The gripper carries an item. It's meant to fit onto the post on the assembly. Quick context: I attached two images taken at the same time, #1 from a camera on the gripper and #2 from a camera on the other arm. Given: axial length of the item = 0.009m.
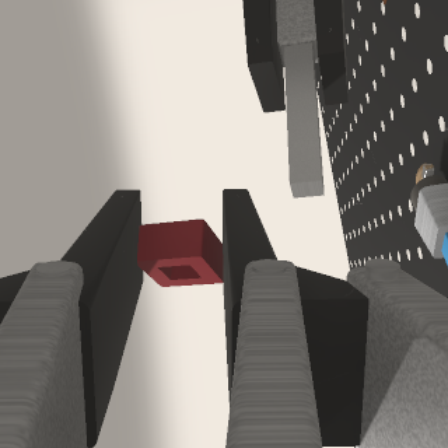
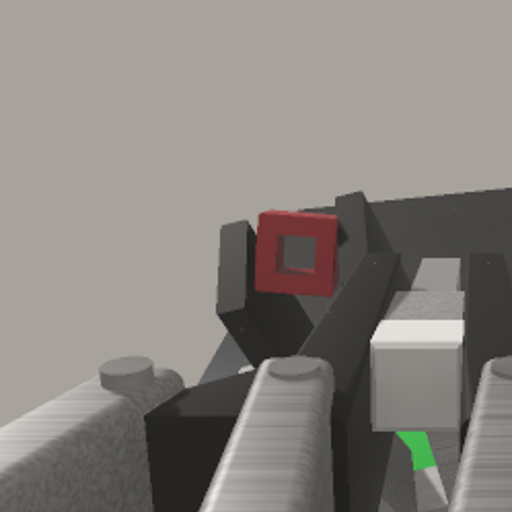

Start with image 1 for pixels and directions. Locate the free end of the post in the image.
[307, 189]
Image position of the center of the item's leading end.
[183, 236]
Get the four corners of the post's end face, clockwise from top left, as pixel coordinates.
[289, 183], [321, 180], [324, 195], [293, 198]
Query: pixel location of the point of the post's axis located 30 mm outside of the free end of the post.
[315, 327]
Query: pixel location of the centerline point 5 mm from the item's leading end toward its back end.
[181, 256]
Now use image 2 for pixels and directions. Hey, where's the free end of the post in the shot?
[441, 276]
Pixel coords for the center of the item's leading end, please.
[295, 255]
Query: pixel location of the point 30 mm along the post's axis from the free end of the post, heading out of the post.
[447, 252]
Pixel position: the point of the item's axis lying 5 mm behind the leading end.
[299, 252]
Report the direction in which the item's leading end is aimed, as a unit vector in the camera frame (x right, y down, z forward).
[0.03, 0.12, -0.99]
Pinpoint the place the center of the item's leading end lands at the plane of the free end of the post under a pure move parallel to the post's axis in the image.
[287, 261]
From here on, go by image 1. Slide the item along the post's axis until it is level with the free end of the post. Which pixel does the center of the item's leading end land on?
[185, 206]
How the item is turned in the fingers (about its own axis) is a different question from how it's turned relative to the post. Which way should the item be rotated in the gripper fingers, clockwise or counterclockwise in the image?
Clockwise
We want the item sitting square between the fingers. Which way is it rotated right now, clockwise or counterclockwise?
Right now it's rotated counterclockwise, by 19°.
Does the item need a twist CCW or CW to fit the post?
It needs a 5° twist CW.
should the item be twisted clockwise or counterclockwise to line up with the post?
clockwise
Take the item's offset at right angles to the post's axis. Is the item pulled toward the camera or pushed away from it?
pushed
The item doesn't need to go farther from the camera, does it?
No, it doesn't.
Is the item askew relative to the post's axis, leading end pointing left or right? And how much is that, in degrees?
Right, 2 degrees
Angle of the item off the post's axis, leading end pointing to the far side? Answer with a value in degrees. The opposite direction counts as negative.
1
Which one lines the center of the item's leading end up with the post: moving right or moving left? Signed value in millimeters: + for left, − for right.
-27
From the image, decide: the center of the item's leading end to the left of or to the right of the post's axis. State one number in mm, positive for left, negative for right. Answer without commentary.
27
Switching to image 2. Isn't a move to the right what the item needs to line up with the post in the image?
Yes
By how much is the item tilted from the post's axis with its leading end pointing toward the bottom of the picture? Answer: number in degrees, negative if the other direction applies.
-2
